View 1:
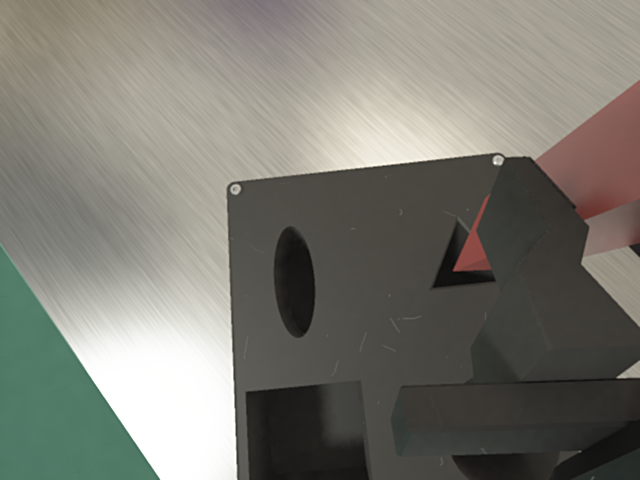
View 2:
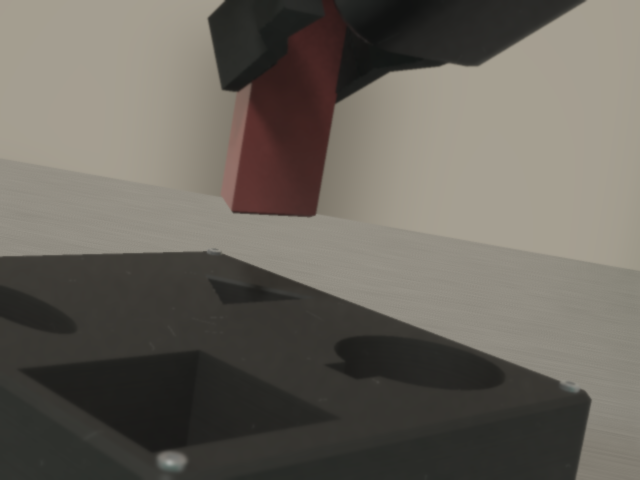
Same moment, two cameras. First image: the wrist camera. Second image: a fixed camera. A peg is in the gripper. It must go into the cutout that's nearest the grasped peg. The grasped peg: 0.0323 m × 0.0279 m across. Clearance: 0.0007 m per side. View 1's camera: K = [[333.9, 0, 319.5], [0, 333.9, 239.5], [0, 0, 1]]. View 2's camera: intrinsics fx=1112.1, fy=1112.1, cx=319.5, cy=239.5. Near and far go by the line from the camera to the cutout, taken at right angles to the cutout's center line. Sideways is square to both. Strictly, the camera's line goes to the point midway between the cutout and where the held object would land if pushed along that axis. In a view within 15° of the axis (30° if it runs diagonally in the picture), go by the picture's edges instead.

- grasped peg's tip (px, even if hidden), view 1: x=491, y=245
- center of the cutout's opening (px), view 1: x=467, y=261
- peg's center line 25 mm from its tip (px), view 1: x=531, y=227
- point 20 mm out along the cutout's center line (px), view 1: x=486, y=253
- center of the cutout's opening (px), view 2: x=248, y=291
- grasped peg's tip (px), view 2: x=255, y=209
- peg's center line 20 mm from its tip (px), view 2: x=266, y=144
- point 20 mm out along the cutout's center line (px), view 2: x=257, y=227
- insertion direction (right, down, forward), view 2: [-0.15, 0.97, 0.17]
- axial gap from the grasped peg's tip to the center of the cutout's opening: 25.0 mm
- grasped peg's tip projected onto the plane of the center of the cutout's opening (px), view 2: x=244, y=289
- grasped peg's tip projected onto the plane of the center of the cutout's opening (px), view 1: x=466, y=257
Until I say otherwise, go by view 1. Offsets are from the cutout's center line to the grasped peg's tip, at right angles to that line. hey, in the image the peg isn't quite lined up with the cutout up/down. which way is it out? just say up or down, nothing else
up
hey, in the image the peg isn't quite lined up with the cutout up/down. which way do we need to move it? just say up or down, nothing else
down
